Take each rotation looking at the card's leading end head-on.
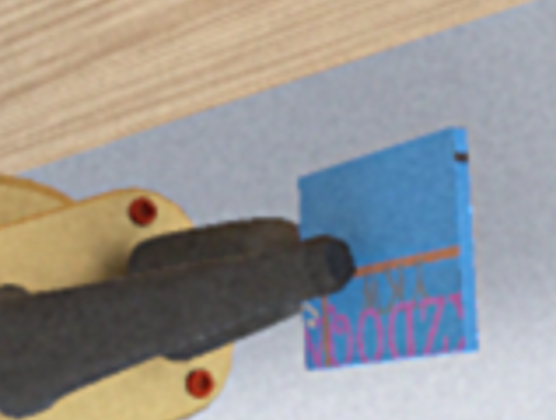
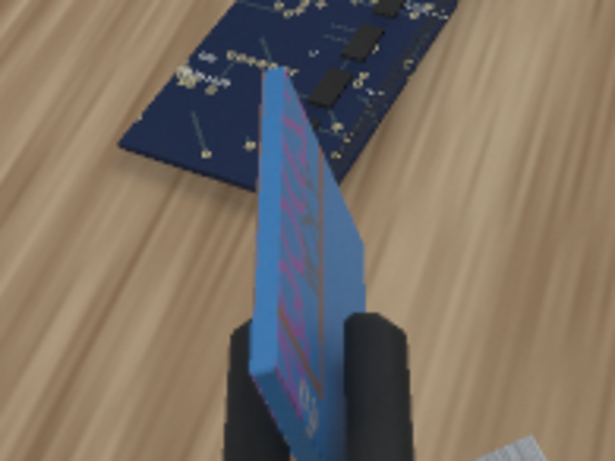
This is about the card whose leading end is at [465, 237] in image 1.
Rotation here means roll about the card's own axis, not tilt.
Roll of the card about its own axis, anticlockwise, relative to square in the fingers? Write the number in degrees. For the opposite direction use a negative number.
-18
